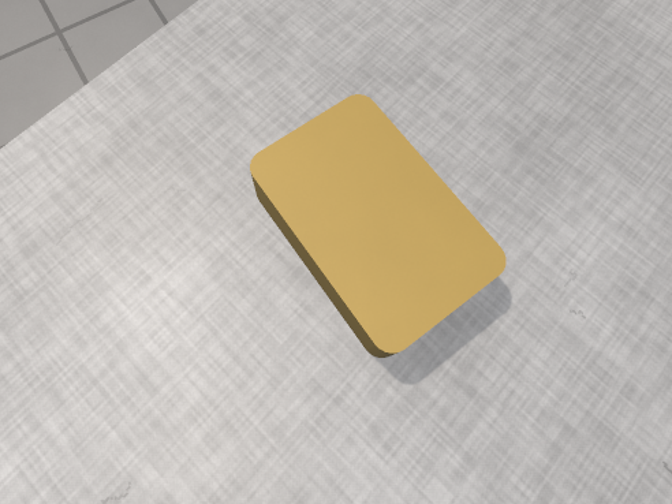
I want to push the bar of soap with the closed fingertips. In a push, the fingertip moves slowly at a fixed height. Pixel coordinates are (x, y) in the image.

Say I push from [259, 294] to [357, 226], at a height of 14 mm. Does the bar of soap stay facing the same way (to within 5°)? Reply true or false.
true

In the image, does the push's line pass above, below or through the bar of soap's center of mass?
Through it

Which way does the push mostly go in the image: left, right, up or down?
right
